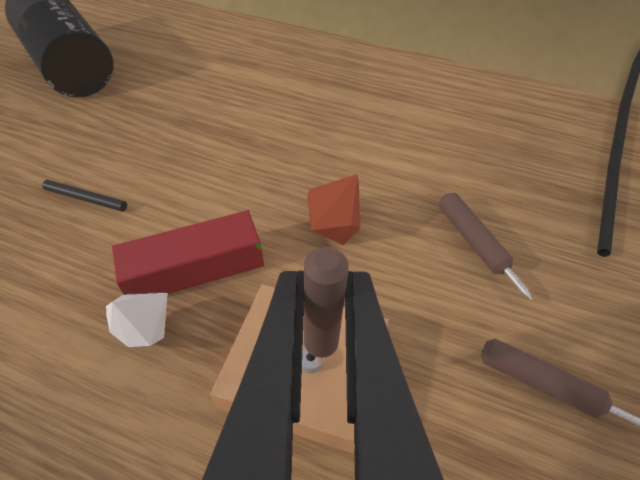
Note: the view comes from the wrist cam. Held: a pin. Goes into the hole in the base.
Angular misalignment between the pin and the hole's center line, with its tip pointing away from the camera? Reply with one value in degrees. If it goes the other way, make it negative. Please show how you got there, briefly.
Tip at [319, 366]
50 mm back along its center line: [326, 268]
If it were straight, that would be at [318, 265]
The difference has a component of 4.0 px closer to the camera
At about 4.06 px/mm, that's 4.0 / 4.06 = 1.0 mm
Its tail end leans asin(1.0 / 50) = 1° that way, so its tip points farther from the camera
Answer: 1

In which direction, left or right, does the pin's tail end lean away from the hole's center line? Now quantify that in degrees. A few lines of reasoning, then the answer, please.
Tip at [319, 366]
50 mm back along its center line: [326, 268]
If it were straight, that would be at [318, 265]
The difference has a component of 7.2 px right
At about 4.93 px/mm, that's 7.2 / 4.93 = 1.5 mm
Its tail end leans asin(1.5 / 50) = 2° that way, so its tip points left
Answer: right, 2°

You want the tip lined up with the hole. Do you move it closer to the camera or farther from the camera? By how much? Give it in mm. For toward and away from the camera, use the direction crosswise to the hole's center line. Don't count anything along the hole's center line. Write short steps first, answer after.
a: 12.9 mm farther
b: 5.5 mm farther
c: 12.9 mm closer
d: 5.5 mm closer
Tip at [319, 366], hole at [310, 356]
Gap along the axis ≈ 5.7 mm
Pushed straight in, it lands at [319, 374]
Its miss has a component of 17.6 px closer to the camera
Scale that way ≈ 3.18 px/mm
Offset = 17.6 / 3.18 = 5.5 mm
Answer: b
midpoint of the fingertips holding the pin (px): [324, 275]
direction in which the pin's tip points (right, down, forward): [-0.03, 0.59, 0.81]
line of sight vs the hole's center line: 25°
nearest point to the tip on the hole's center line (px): [310, 348]
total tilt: 2°
